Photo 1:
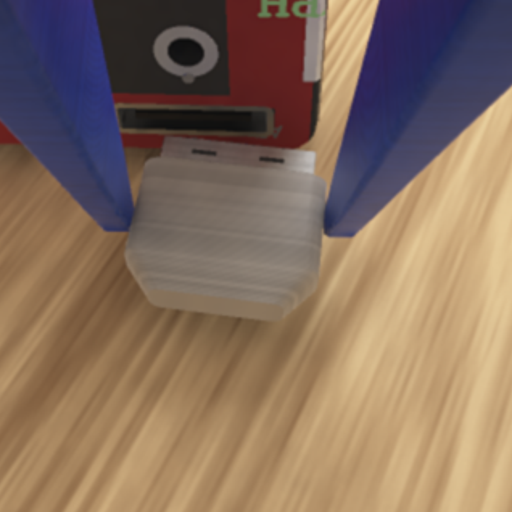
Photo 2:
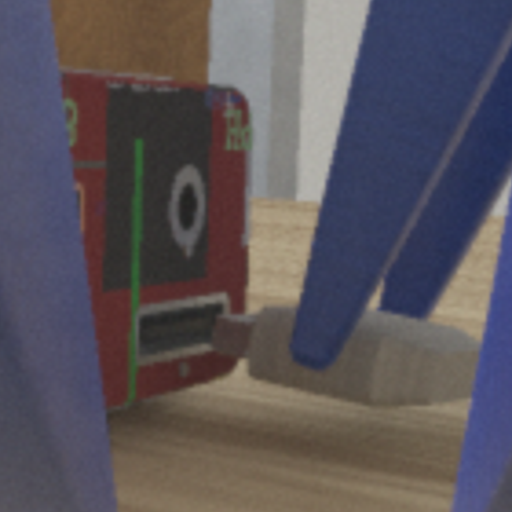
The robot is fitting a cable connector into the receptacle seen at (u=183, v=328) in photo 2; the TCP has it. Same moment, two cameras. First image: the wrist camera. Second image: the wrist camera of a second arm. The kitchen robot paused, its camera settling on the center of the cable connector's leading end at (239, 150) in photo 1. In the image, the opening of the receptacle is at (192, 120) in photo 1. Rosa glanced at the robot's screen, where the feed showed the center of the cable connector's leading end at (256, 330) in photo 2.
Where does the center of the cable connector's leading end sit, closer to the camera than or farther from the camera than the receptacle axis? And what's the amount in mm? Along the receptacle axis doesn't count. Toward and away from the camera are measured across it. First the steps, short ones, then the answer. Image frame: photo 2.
Photo 2: leading end at (256, 330), receptacle at (183, 328)
Photo 1: leading end at (239, 150), receptacle at (192, 120)
Let g be the gap along the axis, d the offset away from photo 2's camera, and s the offset downward in photo 2
s ≈ -0.5 mm
In photo 2 it looks 9.9 mm out along the axis: 0.91 g + 0.41 d = 9.9
In photo 1 it looks 9.0 mm across the axis (right is positive): 1.0 d + 0.06 s = 9.0
Solving: g = 6.8 mm, d = 9.0 mm
So: farther, 9.0 mm
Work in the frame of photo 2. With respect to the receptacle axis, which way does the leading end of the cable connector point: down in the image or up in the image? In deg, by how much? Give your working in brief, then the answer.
Leading end at (256, 330)
20 mm back along its center line: (392, 360)
If it were straight, that would be at (397, 341)
The difference has a component of 19.4 px down in the image
At about 7.67 px/mm, that's 19.4 / 7.67 = 2.5 mm
Its tail end leans asin(2.5 / 20) = 7° that way, so its leading end points up in the image
So: up, 7°
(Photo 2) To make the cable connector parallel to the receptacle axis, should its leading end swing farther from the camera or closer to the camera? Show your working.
If it were straight, the cable connector would be seen about 68° from end-on
It's seen about 65° from end-on
Its tail end leans 68 - 65 = 3° closer to the camera, so its leading end points farther from the camera
So: closer
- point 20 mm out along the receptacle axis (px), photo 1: (180, 206)
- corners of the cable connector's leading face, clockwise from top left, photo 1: (164, 134), (316, 151), (314, 166), (166, 150)
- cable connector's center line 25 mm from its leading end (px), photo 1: (219, 277)
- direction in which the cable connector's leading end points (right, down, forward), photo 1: [0.14, -0.84, 0.52]
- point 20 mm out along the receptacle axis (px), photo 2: (325, 339)
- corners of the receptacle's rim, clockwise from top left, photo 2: (139, 314), (224, 301), (223, 339), (138, 357)
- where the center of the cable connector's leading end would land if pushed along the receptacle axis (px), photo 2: (210, 326)
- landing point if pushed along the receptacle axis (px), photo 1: (242, 123)
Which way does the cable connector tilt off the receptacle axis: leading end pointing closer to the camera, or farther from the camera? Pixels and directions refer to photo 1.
closer
